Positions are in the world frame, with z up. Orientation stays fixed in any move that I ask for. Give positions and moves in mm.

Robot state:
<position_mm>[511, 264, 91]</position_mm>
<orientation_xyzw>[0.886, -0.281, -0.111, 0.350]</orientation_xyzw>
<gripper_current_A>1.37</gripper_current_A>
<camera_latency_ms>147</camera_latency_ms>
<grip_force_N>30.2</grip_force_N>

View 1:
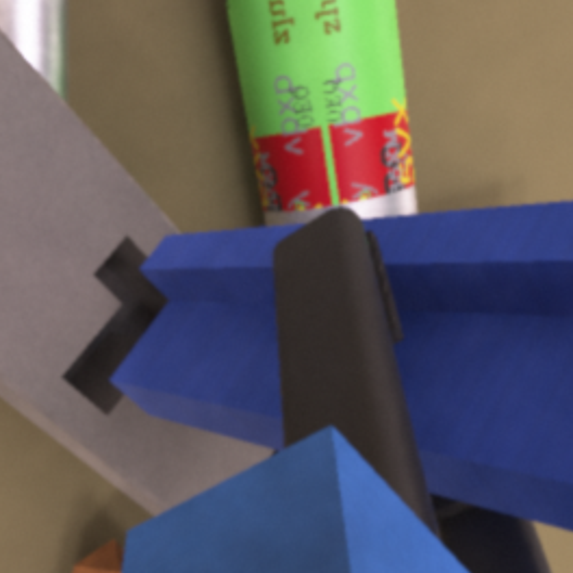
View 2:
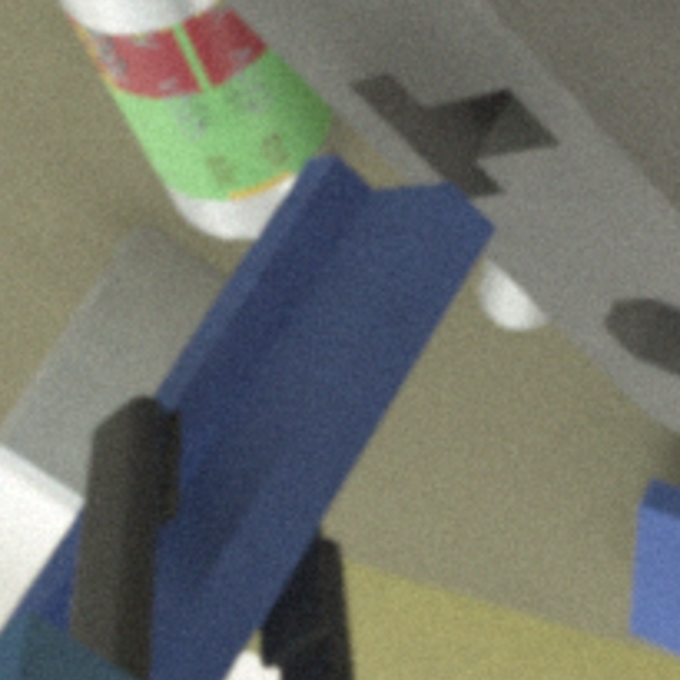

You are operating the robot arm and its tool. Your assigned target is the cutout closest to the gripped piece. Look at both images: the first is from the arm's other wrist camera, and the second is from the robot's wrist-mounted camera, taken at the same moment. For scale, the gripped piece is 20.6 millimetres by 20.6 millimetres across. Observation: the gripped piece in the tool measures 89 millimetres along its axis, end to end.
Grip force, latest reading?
30.2 N
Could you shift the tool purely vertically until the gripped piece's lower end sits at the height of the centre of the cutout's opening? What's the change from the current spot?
[0, 0, -11]
